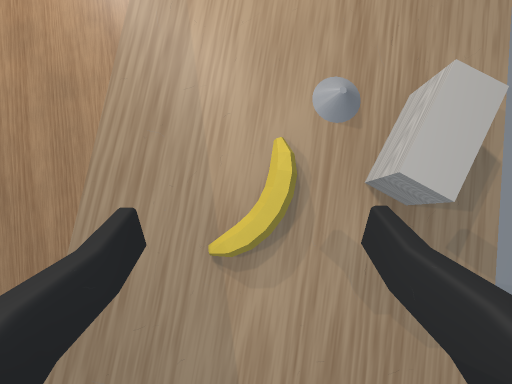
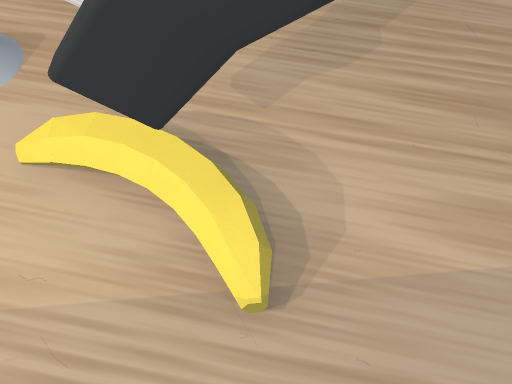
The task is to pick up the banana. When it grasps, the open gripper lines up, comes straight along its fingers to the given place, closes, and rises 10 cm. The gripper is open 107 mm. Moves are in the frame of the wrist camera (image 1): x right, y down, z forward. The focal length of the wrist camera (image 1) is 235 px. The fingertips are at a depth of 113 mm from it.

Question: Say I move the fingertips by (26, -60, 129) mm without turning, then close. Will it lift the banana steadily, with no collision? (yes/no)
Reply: yes

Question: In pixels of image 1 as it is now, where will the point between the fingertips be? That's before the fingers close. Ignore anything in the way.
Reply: (280, 149)
